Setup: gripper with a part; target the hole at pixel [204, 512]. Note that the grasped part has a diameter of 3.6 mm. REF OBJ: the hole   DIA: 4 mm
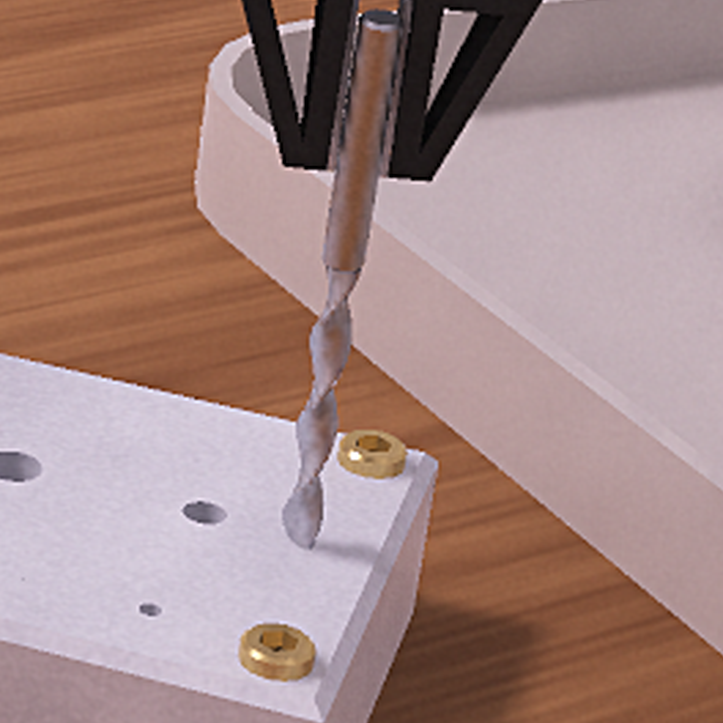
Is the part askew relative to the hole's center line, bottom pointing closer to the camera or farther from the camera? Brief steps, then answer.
Bottom at x=298, y=538
50 mm back along its center line: x=378, y=37
If it were straight, that would be at x=377, y=15
The difference has a component of 19.5 px closer to the camera
At about 4.39 px/mm, that's 19.5 / 4.39 = 4.4 mm
Its upper end leans asin(4.4 / 50) = 5° that way, so its bottom points farther from the camera
Answer: farther
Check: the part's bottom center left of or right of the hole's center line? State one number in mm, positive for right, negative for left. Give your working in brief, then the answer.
Bottom at x=298, y=538, hole at x=204, y=512
Gap along the axis ≈ 0.3 mm
Pushed straight in, it lands at x=298, y=541
Its miss has a component of 96.7 px right
Scale that way ≈ 11.31 px/mm
Offset = 96.7 / 11.31 = 8.5 mm
Answer: 8.5
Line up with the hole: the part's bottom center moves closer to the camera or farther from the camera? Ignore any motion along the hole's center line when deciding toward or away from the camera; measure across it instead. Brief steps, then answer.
Bottom at x=298, y=538, hole at x=204, y=512
Gap along the axis ≈ 0.3 mm
Pushed straight in, it lands at x=298, y=541
Its miss has a component of 13.7 px closer to the camera
Scale that way ≈ 5.56 px/mm
Offset = 13.7 / 5.56 = 2.5 mm
Answer: farther
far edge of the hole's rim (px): x=206, y=502
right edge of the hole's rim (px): x=226, y=516
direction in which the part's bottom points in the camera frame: [-0.06, 0.86, 0.51]
